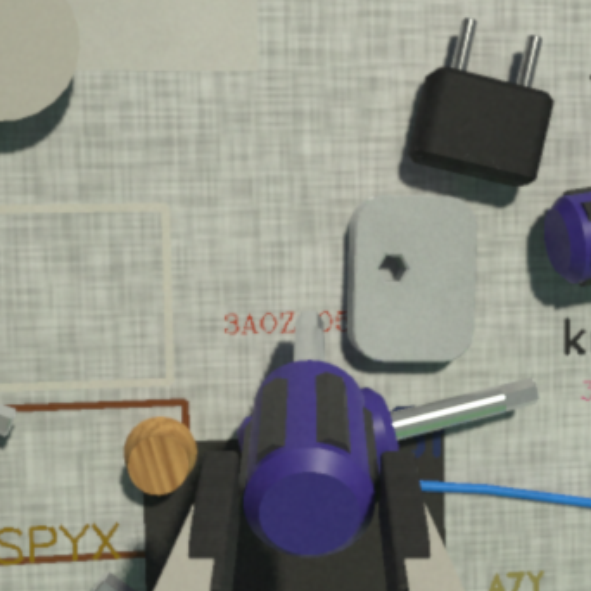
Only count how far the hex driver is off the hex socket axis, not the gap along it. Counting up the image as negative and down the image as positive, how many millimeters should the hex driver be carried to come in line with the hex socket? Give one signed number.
-13.3 mm

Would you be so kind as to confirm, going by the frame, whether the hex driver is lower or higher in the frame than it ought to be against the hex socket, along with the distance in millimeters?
Lower, 13.3 mm

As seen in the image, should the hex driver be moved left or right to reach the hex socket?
Right

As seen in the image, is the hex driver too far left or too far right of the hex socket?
Too far left

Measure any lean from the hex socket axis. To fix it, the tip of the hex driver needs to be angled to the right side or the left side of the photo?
It needs to be angled to the left side.

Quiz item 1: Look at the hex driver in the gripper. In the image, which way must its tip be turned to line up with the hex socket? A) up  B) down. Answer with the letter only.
B
